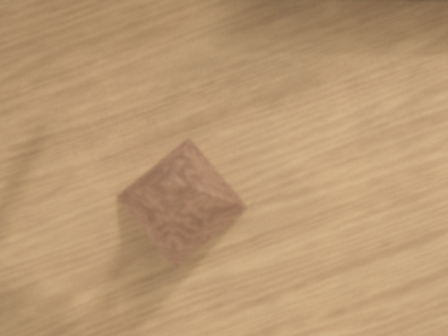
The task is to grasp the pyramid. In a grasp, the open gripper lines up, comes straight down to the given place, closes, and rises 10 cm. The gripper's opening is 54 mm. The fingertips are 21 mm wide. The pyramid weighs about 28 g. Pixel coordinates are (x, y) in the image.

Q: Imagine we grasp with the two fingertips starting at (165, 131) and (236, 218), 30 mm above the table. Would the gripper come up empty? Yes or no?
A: No
